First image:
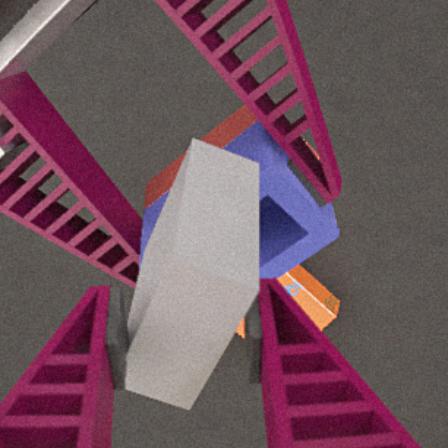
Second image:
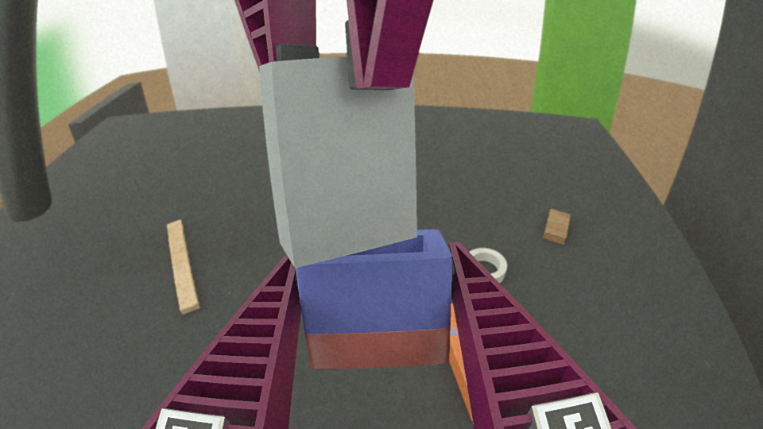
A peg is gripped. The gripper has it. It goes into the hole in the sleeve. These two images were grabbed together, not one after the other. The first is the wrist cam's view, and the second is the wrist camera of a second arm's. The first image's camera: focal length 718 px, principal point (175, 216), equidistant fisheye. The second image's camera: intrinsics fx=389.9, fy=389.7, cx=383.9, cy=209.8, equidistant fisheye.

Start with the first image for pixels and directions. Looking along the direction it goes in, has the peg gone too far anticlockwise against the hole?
Yes
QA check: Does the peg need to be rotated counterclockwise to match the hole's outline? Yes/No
No
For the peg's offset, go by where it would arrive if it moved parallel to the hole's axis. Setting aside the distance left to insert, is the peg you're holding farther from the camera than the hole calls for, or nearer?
Nearer
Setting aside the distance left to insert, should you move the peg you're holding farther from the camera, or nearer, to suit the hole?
Farther
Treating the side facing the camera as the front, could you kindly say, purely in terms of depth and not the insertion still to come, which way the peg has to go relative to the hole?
Toward the back
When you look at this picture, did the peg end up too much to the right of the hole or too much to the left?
left
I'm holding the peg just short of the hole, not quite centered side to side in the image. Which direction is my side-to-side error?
Leftward.
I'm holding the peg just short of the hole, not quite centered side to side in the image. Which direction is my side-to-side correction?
Rightward.
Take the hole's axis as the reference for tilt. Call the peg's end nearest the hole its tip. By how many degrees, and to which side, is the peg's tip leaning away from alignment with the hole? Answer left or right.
4 degrees, right
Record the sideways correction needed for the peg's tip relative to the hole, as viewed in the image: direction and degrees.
Left, 4°
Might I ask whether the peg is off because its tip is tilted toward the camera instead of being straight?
No
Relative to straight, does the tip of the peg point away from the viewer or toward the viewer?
away
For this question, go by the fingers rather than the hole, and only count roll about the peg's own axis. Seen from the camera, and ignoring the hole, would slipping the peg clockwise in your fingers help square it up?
No
